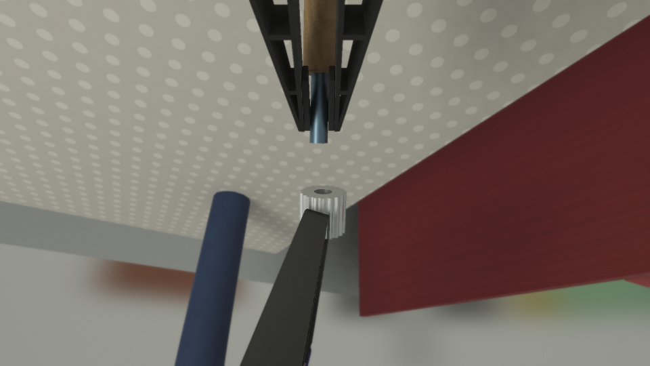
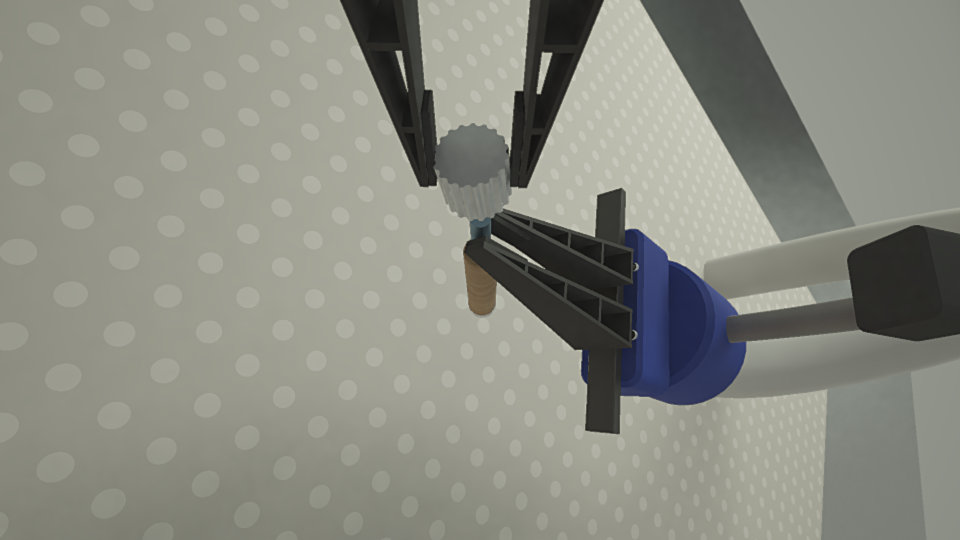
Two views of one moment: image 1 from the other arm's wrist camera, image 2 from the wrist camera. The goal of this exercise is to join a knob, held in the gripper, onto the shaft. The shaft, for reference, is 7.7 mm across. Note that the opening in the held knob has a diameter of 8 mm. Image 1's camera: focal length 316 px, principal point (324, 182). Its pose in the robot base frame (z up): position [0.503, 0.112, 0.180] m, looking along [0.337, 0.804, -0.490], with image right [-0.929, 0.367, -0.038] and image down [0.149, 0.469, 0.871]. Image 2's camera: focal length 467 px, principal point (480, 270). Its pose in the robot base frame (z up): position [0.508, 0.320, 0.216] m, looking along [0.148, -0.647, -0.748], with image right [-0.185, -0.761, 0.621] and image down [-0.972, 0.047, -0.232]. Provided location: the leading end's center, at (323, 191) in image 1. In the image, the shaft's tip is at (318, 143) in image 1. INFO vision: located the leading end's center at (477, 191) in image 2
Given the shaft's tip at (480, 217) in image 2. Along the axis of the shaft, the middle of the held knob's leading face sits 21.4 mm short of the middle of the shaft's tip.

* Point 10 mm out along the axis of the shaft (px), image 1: (318, 165)
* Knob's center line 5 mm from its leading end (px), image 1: (322, 202)
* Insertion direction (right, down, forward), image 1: [0.03, -0.98, -0.17]
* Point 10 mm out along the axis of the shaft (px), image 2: (479, 202)
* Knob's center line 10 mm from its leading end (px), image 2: (474, 172)
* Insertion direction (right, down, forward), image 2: [0.01, 0.38, 0.93]
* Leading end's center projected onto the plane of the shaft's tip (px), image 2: (478, 223)
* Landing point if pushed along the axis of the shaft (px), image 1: (324, 143)

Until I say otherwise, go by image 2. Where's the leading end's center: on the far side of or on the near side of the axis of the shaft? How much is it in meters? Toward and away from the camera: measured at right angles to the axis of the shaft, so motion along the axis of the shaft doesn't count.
0.003 m to the near side

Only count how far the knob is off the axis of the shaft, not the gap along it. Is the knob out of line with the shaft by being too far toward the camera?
Yes

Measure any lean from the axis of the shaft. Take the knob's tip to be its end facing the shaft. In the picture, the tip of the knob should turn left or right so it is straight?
left

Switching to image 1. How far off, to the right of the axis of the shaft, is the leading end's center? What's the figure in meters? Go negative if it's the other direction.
0.003

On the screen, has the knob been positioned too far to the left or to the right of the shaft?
It has been positioned too far to the right.
